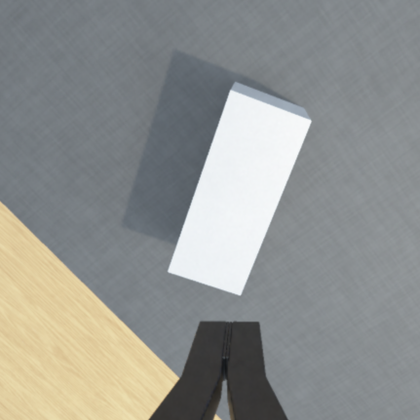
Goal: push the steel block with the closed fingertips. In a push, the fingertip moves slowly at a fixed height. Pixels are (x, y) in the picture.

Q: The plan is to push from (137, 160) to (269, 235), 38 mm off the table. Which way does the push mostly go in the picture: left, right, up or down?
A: right

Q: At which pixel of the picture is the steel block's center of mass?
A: (237, 187)

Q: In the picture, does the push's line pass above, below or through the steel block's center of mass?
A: Below it

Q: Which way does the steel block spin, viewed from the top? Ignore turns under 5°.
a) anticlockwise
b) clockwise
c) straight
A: a
